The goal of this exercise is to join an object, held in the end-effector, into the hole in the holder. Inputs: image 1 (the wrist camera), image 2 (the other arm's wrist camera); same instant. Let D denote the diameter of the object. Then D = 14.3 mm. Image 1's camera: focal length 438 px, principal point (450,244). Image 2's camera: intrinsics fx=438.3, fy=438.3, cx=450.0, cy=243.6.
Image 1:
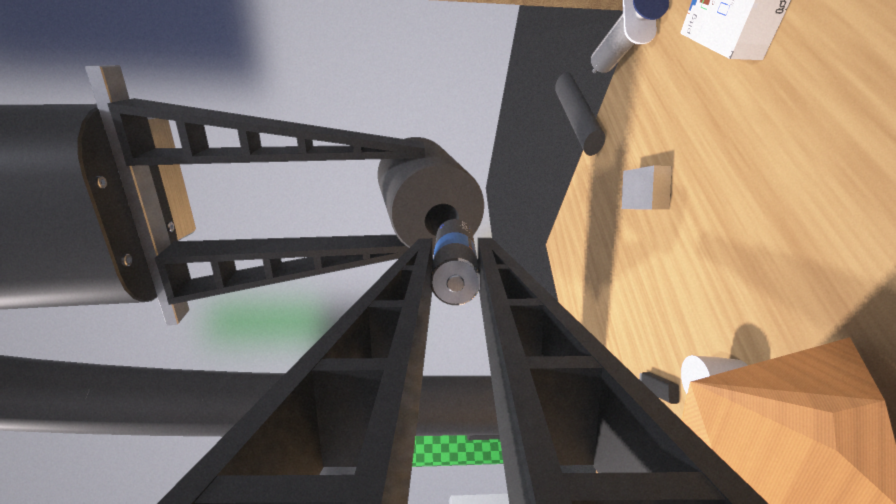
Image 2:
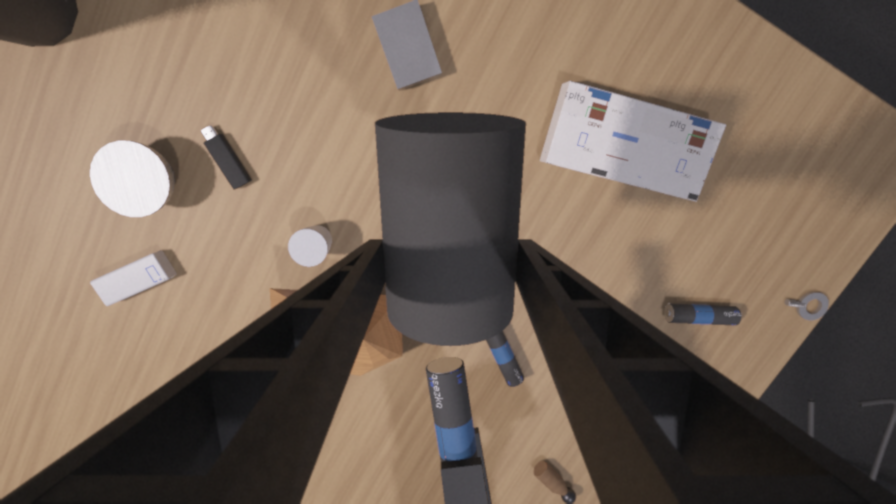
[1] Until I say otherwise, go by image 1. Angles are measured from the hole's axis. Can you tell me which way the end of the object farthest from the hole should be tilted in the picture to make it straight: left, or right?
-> Right

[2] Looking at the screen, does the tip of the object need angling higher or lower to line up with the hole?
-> Higher

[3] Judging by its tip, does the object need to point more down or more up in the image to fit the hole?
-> up

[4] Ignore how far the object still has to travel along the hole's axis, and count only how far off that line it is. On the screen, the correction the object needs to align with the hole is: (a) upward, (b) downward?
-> (b) downward

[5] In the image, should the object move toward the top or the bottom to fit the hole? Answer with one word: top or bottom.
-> bottom

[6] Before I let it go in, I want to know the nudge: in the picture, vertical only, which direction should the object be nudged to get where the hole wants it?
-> Down
